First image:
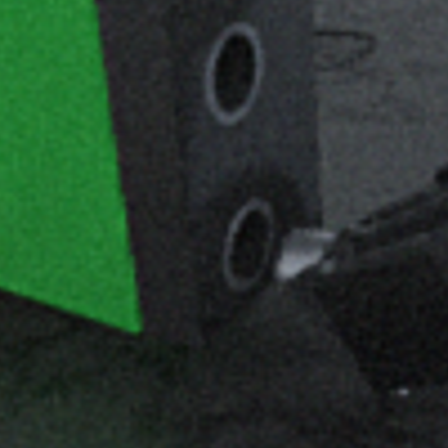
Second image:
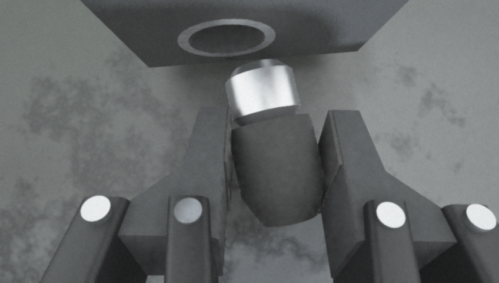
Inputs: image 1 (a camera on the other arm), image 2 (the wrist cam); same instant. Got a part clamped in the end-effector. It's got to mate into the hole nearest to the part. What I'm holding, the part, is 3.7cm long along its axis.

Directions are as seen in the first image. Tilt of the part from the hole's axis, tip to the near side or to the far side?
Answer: Near side
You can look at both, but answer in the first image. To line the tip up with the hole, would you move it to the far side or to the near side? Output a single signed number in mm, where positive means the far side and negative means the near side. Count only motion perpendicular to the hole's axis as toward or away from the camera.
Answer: -9
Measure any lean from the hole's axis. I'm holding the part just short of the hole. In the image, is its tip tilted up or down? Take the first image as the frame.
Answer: Down
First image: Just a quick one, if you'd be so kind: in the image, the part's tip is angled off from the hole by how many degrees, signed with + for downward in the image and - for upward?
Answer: +4°
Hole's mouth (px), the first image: (249, 245)
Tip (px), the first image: (283, 261)
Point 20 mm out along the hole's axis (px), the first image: (327, 265)
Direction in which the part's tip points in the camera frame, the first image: [-0.92, -0.14, 0.37]
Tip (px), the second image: (256, 67)
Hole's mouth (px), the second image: (227, 40)
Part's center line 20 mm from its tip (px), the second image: (274, 148)
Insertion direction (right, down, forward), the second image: [-0.08, -0.99, 0.06]
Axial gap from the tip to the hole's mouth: 5 mm
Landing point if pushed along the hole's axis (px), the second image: (254, 48)
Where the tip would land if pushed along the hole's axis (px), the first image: (265, 256)
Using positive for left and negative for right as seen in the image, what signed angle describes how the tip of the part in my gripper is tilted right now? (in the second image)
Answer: 7°
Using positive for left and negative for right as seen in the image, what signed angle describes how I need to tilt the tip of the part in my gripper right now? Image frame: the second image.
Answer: -7°
